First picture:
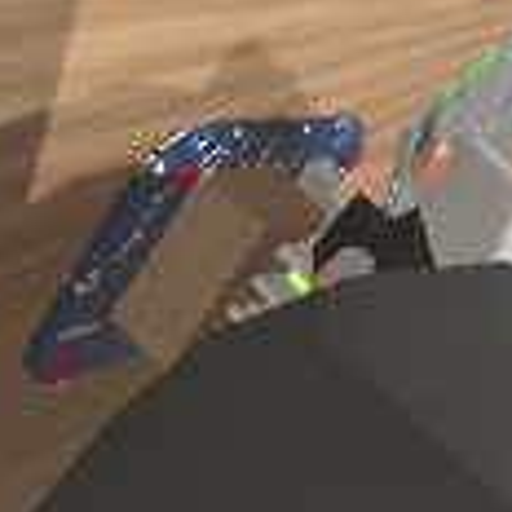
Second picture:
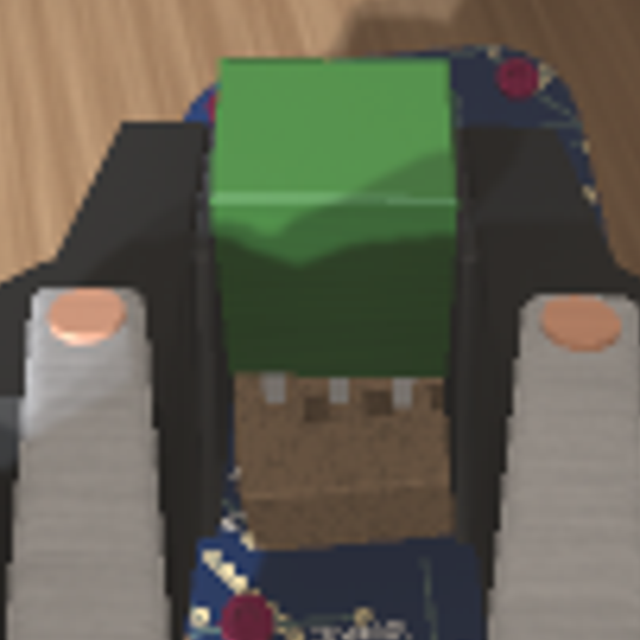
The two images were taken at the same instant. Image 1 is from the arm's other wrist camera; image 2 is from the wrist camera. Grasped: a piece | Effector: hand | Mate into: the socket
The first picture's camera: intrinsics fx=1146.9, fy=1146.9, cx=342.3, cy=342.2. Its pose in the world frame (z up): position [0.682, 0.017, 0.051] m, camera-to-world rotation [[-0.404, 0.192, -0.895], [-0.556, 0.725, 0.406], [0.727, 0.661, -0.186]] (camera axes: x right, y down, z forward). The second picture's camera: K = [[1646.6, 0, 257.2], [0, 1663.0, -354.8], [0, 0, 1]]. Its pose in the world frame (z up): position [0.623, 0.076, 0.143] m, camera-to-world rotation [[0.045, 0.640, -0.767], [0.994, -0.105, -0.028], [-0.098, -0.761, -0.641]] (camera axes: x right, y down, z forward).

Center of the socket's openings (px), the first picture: (248, 292)
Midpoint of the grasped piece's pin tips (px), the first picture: (266, 276)
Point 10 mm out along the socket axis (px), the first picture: (307, 345)
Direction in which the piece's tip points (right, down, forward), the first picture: [-0.69, -0.70, 0.16]
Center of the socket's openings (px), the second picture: (375, 369)
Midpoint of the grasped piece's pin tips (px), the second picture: (338, 363)
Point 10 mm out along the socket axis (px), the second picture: (368, 306)
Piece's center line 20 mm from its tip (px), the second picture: (336, 228)
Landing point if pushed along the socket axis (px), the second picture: (339, 366)
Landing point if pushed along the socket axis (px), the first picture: (263, 273)
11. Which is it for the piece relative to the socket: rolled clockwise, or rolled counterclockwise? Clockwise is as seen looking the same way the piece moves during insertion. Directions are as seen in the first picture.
Clockwise
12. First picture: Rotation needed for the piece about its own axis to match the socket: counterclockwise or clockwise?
Counterclockwise
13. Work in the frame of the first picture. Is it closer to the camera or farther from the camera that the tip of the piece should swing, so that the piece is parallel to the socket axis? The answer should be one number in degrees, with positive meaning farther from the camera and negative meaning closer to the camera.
1.3
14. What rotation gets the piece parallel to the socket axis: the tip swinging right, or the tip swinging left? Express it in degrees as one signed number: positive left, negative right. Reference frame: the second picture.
-3.3
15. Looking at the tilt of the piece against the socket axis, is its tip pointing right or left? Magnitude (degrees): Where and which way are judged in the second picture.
3.3° left
